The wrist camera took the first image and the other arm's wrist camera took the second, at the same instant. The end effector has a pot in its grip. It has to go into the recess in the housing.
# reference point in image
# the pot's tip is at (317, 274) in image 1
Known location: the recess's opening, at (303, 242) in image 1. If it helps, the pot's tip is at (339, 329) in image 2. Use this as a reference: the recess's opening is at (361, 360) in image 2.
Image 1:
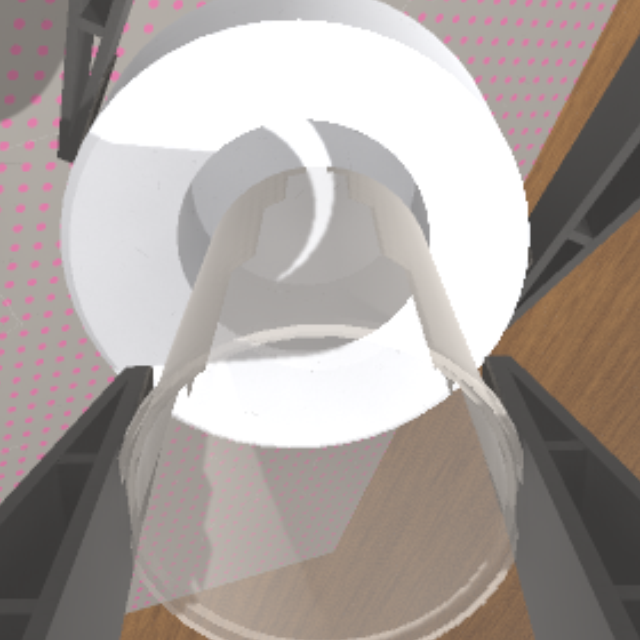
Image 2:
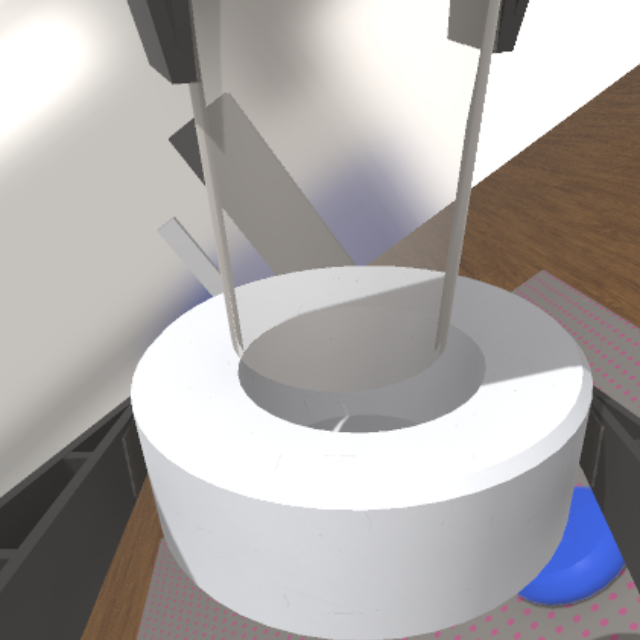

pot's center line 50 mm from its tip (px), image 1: (319, 410)
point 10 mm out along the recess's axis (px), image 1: (303, 265)
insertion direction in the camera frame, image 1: [0.01, -0.52, 0.85]
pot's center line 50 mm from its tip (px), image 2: (338, 43)
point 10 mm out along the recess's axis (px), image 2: (360, 314)
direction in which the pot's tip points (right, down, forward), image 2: [-0.01, 0.81, 0.58]
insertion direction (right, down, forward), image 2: [0.02, 0.84, 0.54]
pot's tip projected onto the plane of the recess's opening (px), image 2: (340, 354)
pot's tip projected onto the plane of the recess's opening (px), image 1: (317, 261)

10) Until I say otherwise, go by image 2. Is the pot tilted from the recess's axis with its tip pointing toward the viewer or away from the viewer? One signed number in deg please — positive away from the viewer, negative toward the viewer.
3

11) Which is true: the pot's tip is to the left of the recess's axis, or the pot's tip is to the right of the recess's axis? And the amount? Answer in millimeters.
left, 4.0 mm

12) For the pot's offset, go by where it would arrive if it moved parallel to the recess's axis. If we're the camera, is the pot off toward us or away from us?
away from us

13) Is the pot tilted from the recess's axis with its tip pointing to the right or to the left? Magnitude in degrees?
left, 2°

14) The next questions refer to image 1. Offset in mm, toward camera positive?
-3.9 mm

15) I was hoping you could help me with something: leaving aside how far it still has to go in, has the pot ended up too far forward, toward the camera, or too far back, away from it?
back
